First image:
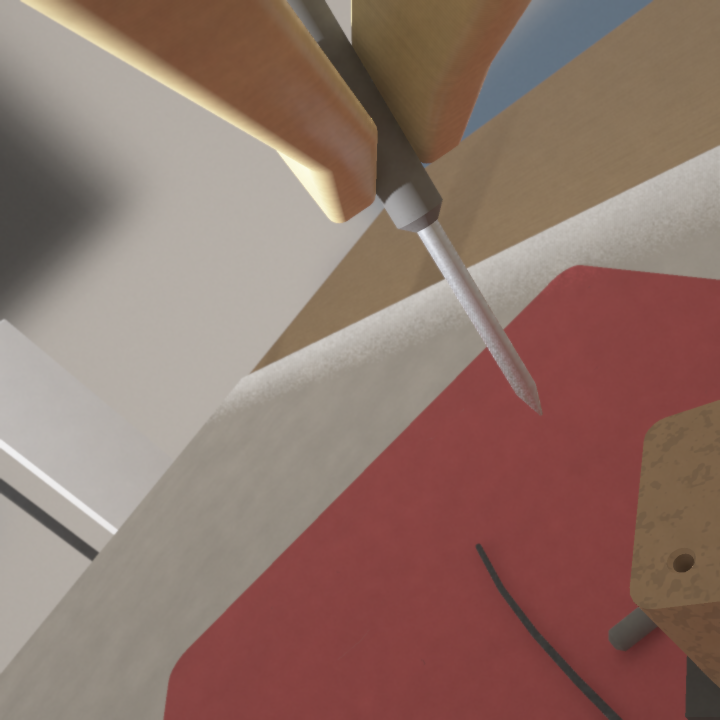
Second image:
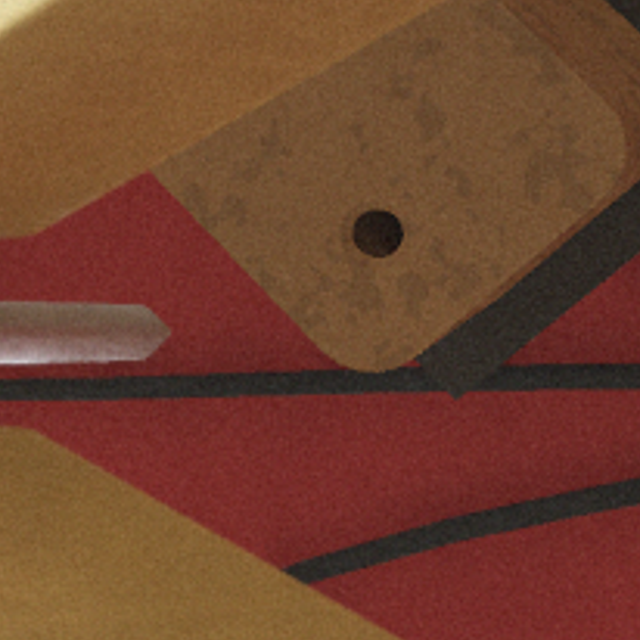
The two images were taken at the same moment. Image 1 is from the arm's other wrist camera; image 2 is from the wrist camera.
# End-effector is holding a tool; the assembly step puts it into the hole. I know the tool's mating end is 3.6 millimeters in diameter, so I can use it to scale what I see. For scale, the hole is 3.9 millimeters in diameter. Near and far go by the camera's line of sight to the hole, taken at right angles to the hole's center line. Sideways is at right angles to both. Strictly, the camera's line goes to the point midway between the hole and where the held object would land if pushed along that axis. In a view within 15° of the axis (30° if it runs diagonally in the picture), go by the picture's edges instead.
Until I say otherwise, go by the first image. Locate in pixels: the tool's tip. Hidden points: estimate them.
[541, 414]

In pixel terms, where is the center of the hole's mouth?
[681, 560]

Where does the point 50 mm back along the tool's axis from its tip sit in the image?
[379, 146]

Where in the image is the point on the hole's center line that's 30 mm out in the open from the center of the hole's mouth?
[581, 453]

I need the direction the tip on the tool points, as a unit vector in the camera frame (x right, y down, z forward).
[0.54, 0.81, 0.24]

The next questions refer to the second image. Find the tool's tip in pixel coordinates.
[167, 332]

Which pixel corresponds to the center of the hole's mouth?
[374, 234]

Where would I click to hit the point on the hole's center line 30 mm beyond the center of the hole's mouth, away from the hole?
[242, 304]

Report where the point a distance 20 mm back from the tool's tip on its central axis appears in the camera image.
[31, 332]

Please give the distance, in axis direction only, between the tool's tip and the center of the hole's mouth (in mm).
39 mm

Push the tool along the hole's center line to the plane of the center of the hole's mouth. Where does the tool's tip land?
[353, 236]

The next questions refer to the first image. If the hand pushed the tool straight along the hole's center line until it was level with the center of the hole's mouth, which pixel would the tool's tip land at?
[674, 556]

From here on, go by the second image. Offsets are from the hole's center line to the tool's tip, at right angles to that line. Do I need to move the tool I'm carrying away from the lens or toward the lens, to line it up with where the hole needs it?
I need to move it toward the lens.

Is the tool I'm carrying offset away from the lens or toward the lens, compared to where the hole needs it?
It's offset away from the lens.

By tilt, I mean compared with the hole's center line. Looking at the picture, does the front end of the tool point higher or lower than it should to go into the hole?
lower

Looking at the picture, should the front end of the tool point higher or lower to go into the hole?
higher

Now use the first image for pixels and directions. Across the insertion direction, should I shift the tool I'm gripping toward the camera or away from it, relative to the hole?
I should shift it toward the camera.

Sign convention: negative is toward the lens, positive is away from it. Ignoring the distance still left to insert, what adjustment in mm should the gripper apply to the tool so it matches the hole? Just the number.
-2
